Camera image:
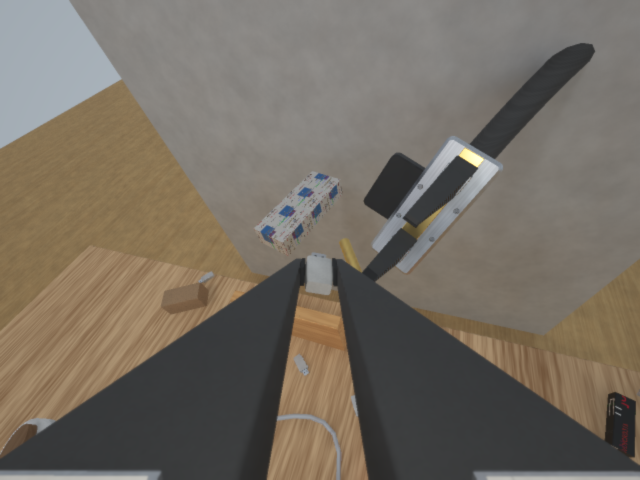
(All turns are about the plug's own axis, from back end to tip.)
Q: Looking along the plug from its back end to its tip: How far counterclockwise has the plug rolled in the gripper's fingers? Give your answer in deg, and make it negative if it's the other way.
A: -11
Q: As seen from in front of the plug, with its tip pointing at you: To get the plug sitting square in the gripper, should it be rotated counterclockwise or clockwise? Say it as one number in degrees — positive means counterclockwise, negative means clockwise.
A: -11
